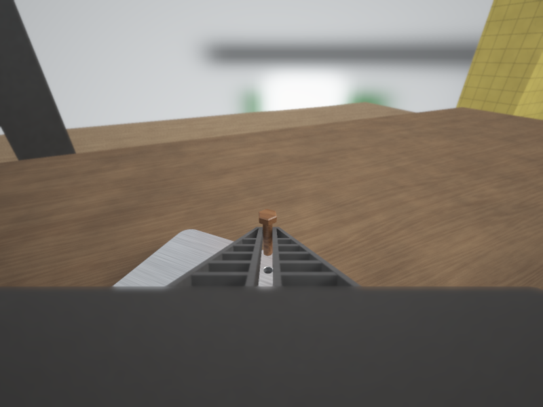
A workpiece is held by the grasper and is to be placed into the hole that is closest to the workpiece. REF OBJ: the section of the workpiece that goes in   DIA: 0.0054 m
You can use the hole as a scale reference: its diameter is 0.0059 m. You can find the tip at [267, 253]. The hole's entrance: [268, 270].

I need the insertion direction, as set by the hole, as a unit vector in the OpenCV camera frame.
[0.00, 0.86, 0.51]
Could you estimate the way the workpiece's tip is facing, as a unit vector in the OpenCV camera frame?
[0.00, 0.84, 0.54]
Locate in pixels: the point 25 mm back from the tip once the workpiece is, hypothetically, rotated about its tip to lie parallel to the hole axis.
[267, 219]
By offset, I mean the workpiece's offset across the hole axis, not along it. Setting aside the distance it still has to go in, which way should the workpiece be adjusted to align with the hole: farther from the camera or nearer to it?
Farther
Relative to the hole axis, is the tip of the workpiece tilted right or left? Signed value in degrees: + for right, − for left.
0
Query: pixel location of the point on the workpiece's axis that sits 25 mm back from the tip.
[267, 220]
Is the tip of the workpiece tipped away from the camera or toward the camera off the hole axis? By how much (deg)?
Away, 2 degrees
